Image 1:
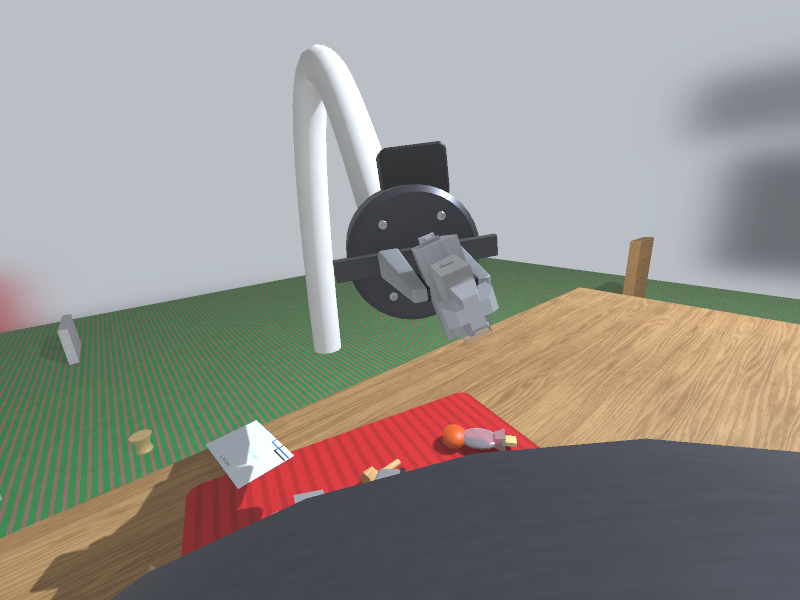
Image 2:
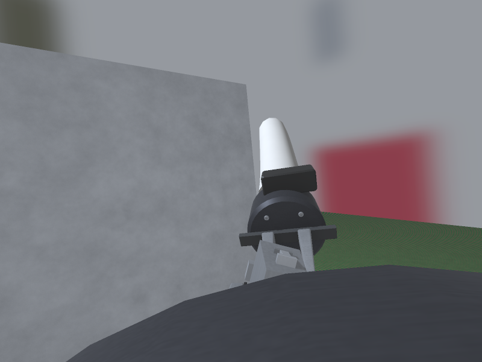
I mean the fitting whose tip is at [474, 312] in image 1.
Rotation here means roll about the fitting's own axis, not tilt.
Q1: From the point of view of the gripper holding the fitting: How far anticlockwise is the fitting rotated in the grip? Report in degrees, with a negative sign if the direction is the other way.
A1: -14.1

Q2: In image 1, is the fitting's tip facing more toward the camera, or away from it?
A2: toward

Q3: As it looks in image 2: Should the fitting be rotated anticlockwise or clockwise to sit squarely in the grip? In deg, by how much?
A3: anticlockwise, 14.1°

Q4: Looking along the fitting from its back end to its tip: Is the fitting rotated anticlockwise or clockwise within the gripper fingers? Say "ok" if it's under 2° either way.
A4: clockwise
